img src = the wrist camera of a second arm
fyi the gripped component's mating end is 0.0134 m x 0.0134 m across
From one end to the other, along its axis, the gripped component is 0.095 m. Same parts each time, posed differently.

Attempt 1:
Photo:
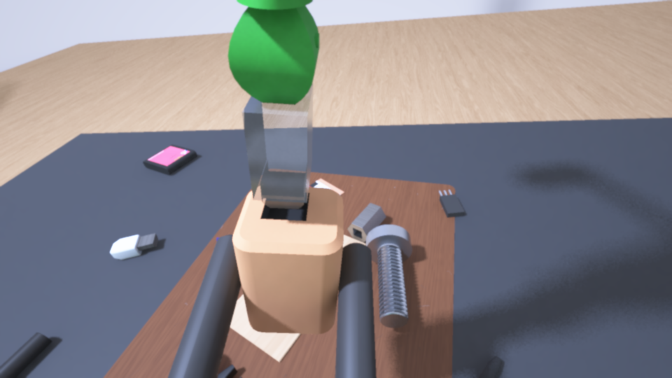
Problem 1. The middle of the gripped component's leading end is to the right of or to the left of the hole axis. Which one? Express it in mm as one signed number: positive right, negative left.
0.0
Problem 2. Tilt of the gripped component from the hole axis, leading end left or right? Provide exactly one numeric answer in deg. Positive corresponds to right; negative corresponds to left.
0.0
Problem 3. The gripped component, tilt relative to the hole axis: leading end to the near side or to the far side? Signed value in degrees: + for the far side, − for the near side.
0.0
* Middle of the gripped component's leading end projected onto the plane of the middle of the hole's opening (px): x=286, y=205

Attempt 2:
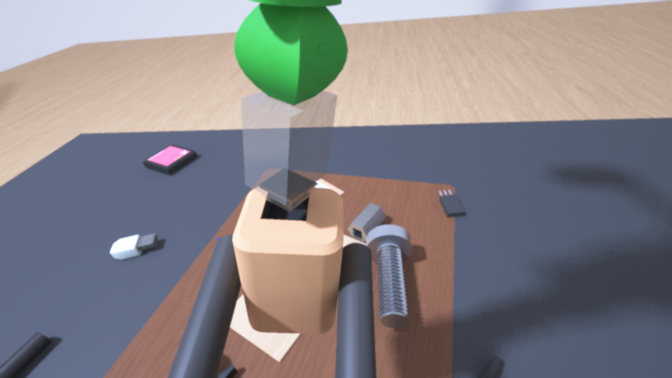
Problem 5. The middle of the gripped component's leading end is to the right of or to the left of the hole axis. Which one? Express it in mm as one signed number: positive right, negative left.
+0.5
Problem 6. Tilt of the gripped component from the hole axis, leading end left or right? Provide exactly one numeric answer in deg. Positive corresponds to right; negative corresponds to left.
-3.9
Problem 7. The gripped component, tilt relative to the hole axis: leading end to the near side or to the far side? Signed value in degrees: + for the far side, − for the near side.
-1.1
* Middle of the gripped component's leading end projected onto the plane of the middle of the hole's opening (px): x=287, y=204
